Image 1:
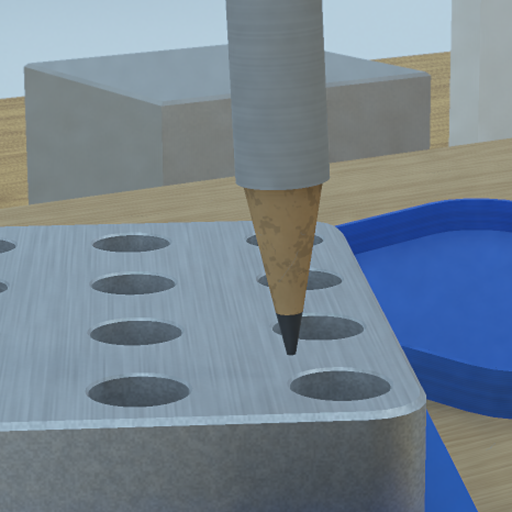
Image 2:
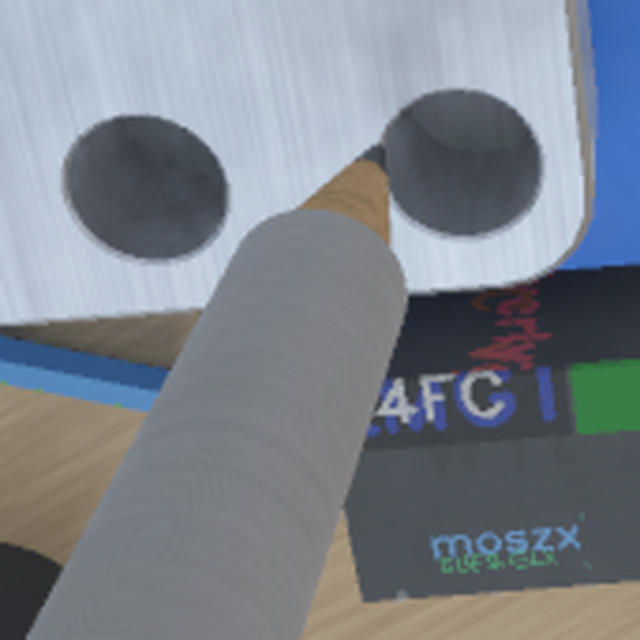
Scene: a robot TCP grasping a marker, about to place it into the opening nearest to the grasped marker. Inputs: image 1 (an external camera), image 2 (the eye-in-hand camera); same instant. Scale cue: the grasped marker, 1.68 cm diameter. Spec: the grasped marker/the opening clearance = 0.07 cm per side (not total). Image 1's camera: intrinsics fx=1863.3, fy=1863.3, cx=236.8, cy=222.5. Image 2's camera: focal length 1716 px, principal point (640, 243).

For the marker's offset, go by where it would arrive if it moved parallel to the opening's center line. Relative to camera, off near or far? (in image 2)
Near

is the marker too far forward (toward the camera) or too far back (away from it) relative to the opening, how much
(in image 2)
too far forward, 1 mm

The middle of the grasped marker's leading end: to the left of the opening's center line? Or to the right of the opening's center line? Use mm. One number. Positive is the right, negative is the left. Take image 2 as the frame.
-9

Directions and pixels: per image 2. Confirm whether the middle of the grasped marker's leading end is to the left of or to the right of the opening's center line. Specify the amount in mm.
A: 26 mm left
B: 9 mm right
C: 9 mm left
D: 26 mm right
C

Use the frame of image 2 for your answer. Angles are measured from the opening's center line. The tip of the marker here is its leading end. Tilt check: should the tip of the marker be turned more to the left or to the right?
left

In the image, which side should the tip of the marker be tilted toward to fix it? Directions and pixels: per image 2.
Left
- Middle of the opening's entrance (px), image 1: (340, 383)
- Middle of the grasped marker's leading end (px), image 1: (291, 353)
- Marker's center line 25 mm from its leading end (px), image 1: (284, 220)
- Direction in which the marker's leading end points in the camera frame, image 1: [0.05, 0.97, 0.23]
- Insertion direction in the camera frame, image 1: [0.01, 0.97, 0.23]
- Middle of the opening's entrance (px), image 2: (460, 166)
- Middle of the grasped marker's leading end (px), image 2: (377, 151)
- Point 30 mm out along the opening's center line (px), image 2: (436, 290)
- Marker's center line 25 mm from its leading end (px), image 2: (333, 253)
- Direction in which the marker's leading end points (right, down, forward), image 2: [0.03, -0.45, 0.89]
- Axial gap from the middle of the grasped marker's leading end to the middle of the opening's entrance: 4 mm
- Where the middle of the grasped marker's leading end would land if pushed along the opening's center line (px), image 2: (381, 135)
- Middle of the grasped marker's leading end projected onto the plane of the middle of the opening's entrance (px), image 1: (291, 377)

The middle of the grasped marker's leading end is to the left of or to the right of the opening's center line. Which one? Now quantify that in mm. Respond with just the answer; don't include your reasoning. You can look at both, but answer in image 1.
9 mm left

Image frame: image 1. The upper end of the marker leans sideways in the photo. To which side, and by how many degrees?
Left, 3°

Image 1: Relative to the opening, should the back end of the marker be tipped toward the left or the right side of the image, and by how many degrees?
Toward the right side, 3 degrees
